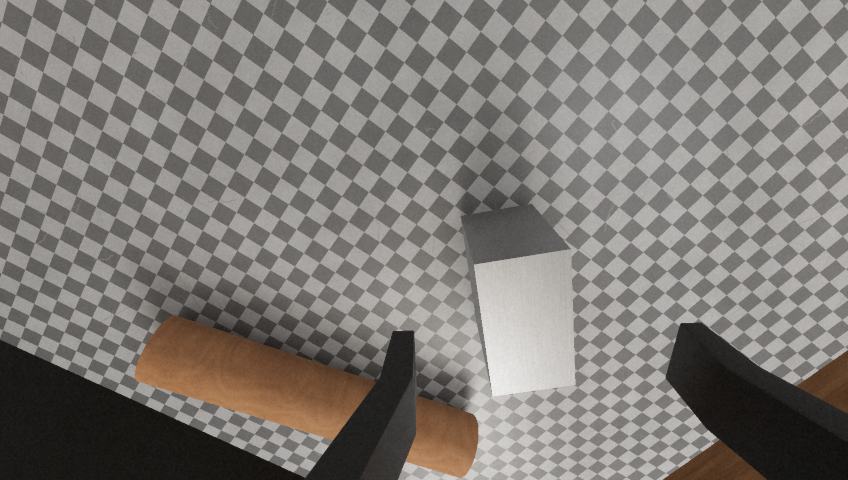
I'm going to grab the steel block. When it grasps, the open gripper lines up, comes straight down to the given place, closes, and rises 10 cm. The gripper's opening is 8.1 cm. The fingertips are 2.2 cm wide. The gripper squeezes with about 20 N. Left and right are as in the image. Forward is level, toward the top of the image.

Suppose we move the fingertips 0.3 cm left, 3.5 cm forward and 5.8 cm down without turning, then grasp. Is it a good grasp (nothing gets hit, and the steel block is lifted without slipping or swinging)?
No.

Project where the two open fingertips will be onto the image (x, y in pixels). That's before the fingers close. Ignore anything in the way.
(409, 198) and (603, 192)

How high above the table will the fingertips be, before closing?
3.2 cm
